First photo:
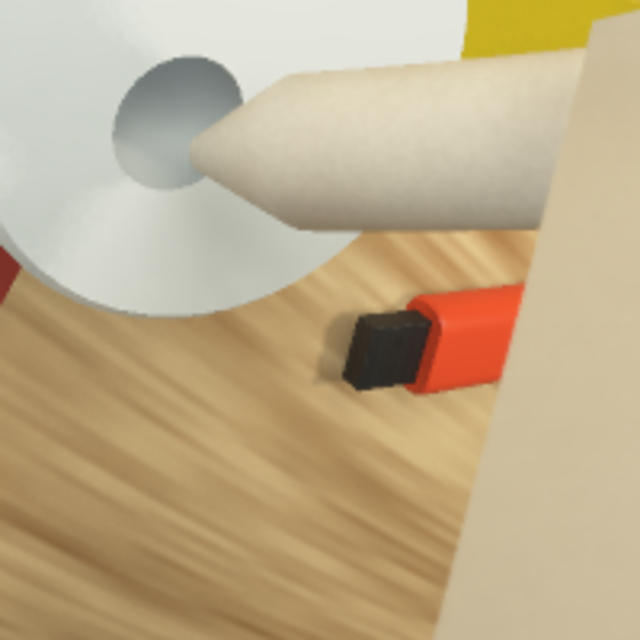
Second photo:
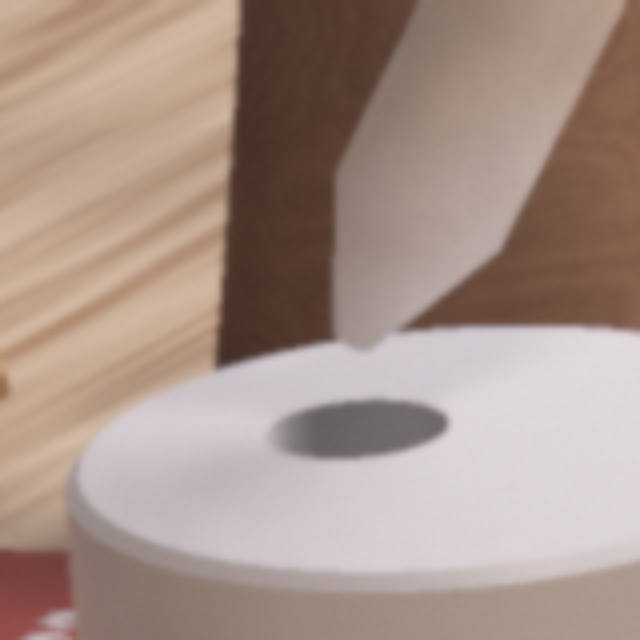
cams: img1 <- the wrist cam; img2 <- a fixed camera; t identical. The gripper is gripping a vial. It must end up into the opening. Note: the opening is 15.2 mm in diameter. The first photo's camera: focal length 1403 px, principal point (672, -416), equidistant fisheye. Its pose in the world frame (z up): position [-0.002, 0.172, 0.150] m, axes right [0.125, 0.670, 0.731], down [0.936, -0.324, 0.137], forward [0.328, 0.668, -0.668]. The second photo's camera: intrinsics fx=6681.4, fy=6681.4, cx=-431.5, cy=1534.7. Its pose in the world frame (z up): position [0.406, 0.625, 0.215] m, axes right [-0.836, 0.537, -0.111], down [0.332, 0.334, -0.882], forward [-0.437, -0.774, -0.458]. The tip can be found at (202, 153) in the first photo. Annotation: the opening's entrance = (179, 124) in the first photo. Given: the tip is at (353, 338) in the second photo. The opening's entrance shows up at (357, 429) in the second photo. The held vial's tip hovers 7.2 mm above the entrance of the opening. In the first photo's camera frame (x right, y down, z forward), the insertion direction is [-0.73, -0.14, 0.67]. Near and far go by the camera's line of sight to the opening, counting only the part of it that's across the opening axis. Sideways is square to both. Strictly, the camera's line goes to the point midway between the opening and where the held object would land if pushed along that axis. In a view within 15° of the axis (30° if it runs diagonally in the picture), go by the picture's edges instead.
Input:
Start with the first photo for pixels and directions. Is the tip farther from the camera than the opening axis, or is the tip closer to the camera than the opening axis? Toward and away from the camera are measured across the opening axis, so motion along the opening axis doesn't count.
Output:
Closer

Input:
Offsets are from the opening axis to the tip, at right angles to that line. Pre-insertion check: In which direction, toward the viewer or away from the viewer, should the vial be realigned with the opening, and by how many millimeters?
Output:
Away from the viewer, 1 mm

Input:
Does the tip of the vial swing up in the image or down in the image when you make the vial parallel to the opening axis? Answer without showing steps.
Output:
Up

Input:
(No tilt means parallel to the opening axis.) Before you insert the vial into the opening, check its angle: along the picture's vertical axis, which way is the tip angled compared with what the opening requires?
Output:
Down
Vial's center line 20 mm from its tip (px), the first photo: (365, 150)
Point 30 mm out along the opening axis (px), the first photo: (352, 270)
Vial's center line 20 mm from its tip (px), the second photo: (456, 133)
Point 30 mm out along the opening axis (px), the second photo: (336, 68)
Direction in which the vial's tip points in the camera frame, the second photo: [-0.33, 0.70, 0.63]
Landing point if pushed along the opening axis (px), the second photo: (358, 422)
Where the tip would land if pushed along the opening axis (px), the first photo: (166, 121)
